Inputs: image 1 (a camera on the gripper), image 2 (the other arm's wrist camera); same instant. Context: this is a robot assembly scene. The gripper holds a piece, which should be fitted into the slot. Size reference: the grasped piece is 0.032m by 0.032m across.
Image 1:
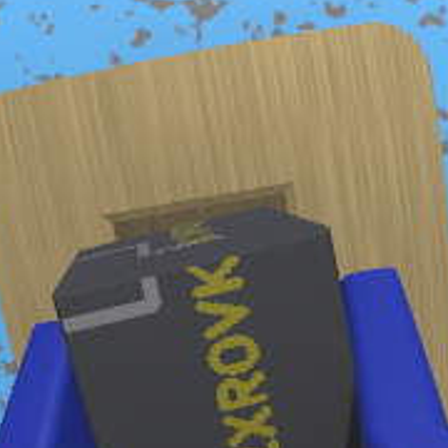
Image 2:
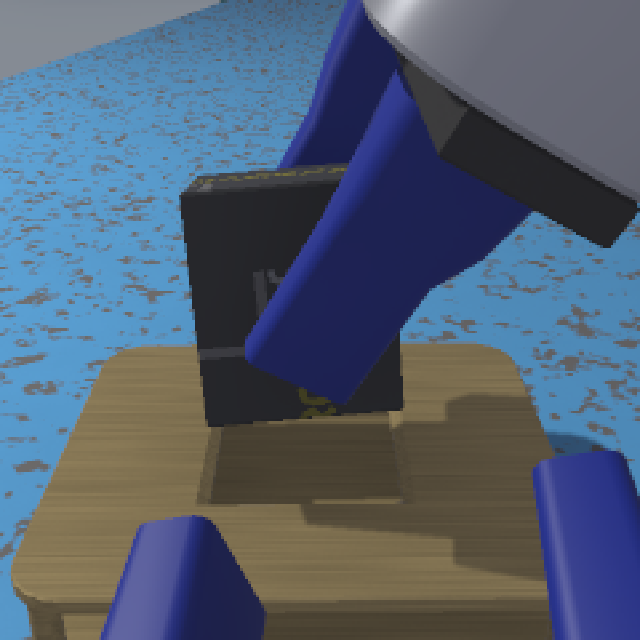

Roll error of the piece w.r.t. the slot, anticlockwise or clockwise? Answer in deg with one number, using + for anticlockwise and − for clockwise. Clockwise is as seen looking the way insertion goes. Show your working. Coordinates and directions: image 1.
Across its leading end, its midline runs from (105, 338) to (279, 295)
Matched to the slot, that would run from (104, 334) to (280, 299)
So it's rolled about 3° anticlockwise
Final answer: +3
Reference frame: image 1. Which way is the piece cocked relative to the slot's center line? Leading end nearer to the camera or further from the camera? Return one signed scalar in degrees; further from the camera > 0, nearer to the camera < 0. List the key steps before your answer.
Leading end at (193, 317)
30 mm back along its center line: (215, 373)
If it were straight, that would be at (180, 395)
The difference has a component of 24.6 px nearer to the camera
At about 7.03 px/mm, that's 24.6 / 7.03 = 3.5 mm
Its rear end leans asin(3.5 / 30) = 7° that way, so its leading end points further from the camera
Final answer: +7
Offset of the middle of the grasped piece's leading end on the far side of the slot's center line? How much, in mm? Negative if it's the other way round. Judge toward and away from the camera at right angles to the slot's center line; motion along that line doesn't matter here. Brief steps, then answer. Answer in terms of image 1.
Image 1: leading end at (193, 317), slot at (212, 293)
Image 2: leading end at (303, 390), slot at (306, 448)
Let g be the gap along the axis, d the offset away from image 1's camera, and s the offset to the right in image 1
s ≈ -2.9 mm
In image 1 it looks 4.4 mm out along the axis: 0.3 g + 0.95 d + 0.04 s = 4.4
In image 2 it looks 10.3 mm out along the axis: 0.86 g - 0.15 d + 0.48 s = 10.3
Solving: g = 13.7 mm, d = 0.4 mm
Final answer: +0.4
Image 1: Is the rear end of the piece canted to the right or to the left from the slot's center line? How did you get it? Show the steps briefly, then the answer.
Leading end at (193, 317)
30 mm back along its center line: (215, 373)
If it were straight, that would be at (180, 395)
The difference has a component of 32.3 px to the right
At about 7.89 px/mm, that's 32.3 / 7.89 = 4.1 mm
Its rear end leans asin(4.1 / 30) = 8° that way, so its leading end points to the left
Final answer: Right
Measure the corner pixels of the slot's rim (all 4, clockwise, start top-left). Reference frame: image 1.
(111, 223), (285, 194), (308, 358), (145, 382)
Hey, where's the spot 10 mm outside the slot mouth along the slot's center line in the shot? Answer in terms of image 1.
(211, 310)
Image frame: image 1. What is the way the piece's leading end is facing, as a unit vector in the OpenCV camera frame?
[-0.06, -0.09, 0.99]
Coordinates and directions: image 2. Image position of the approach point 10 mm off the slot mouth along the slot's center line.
(305, 400)
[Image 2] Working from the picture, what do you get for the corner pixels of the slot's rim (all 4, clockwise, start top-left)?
(224, 407), (389, 406), (403, 497), (208, 498)
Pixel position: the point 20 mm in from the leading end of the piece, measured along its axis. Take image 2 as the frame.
(293, 279)
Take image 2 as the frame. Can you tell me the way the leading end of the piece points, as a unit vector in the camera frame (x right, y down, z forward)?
[0.08, 0.96, 0.28]
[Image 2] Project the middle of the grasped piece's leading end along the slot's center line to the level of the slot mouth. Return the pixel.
(304, 456)
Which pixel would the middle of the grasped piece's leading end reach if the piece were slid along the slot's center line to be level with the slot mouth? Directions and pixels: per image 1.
(197, 293)
